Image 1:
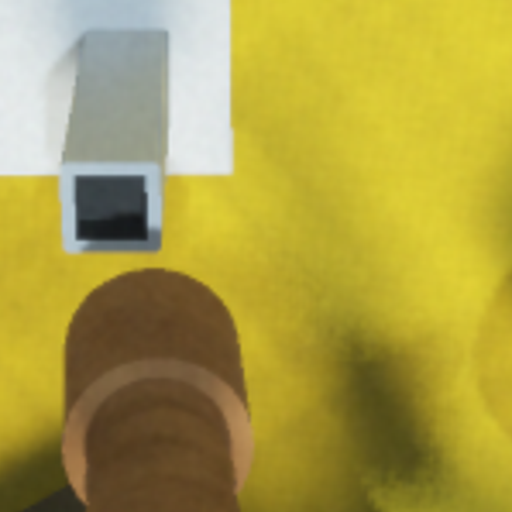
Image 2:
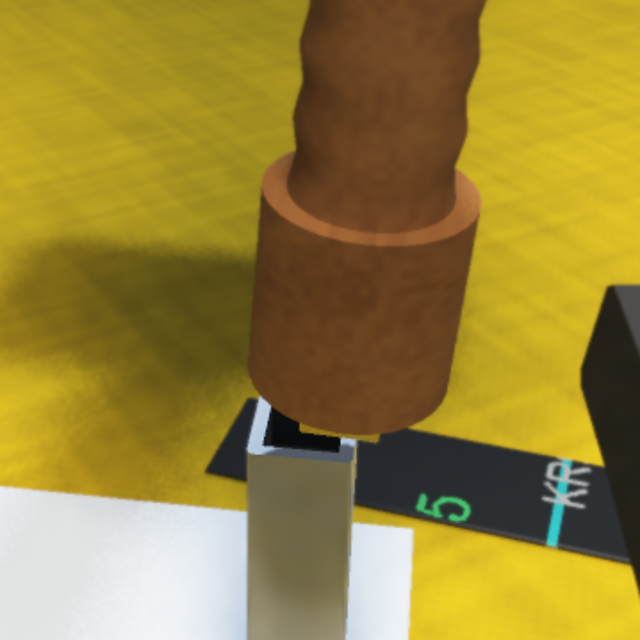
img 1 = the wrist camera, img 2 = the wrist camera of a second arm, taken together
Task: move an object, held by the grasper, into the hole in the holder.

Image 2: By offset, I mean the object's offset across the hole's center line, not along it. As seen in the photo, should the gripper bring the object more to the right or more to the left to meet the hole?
It should bring it more to the left.
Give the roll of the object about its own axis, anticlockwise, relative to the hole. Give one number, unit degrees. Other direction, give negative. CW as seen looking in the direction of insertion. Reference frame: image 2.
0
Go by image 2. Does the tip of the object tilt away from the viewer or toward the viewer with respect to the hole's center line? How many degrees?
1° away
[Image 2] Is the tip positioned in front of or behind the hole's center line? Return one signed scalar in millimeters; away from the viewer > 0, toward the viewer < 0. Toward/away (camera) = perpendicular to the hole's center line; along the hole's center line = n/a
-10.2
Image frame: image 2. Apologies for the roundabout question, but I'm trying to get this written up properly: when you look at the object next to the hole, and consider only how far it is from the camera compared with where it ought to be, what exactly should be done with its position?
Move it farther from the camera
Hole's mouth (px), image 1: (111, 208)
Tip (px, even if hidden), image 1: (150, 327)
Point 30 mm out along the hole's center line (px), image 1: (94, 344)
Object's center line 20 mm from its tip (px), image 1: (156, 428)
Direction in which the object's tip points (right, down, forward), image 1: [-0.01, -0.42, 0.91]
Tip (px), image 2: (341, 415)
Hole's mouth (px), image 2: (304, 427)
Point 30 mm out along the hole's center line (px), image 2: (312, 165)
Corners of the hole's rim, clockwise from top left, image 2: (272, 402), (345, 408), (339, 453), (262, 445)
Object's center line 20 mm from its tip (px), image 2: (365, 227)
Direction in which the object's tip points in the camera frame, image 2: [-0.04, 0.85, 0.53]
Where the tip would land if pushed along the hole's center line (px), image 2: (337, 490)
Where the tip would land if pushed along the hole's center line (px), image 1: (152, 288)
